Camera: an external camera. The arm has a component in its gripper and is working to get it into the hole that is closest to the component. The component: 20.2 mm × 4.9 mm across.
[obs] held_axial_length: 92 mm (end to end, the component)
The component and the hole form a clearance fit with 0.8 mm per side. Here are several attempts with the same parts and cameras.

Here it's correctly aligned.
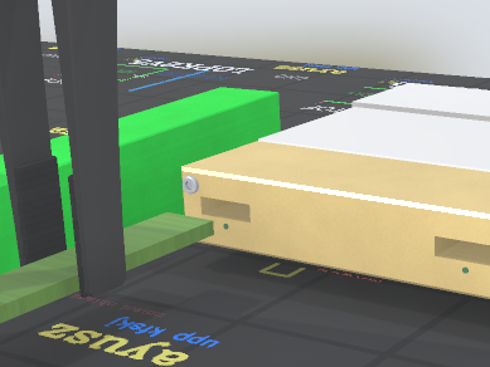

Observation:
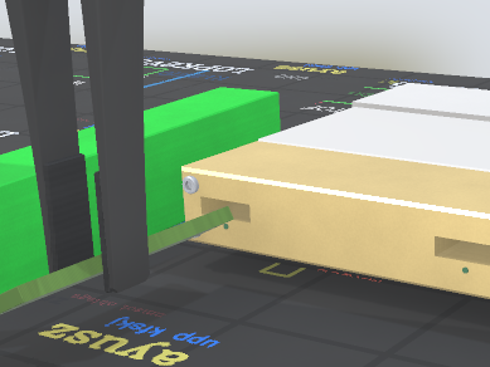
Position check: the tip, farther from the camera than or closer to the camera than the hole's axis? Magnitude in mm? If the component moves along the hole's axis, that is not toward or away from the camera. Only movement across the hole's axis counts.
2.4 mm closer
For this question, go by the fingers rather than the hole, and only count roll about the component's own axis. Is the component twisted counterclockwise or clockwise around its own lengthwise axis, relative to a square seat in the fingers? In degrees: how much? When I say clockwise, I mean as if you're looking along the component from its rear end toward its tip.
26.7° counterclockwise
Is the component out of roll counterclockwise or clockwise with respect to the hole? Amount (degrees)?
26.7° counterclockwise

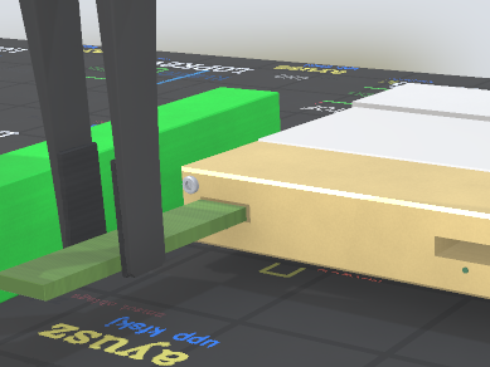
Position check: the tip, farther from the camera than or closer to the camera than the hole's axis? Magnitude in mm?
0.5 mm farther
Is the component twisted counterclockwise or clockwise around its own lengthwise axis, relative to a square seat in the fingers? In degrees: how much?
0.5° clockwise
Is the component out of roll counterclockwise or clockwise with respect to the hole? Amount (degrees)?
0.0°

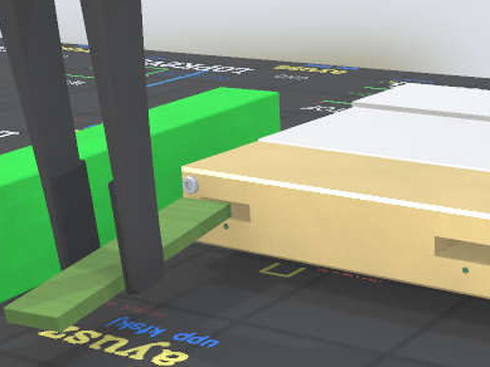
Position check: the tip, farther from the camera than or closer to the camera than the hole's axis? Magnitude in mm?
6.2 mm farther
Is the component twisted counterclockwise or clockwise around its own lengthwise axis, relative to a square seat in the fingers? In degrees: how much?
0.0°
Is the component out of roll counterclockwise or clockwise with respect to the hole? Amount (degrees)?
0.0°
